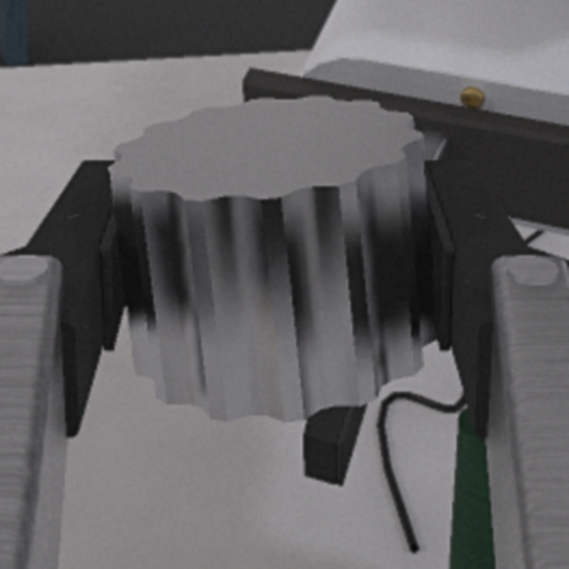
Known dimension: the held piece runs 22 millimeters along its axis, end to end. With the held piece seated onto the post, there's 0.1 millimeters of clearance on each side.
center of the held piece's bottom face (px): (285, 335)
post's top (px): (496, 424)
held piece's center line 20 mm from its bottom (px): (266, 157)
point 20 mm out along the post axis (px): (508, 248)
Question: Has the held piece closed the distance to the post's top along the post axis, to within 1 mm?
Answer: no
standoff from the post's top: 8.7 mm
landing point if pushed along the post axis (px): (282, 410)
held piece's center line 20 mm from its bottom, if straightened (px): (291, 157)
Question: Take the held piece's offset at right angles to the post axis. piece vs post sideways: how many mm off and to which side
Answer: 22.9 mm, left
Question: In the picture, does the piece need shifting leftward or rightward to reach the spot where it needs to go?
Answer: It needs shifting rightward.
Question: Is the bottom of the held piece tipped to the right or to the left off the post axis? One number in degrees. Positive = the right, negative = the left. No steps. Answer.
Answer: +8
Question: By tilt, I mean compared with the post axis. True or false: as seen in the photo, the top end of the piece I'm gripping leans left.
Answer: True
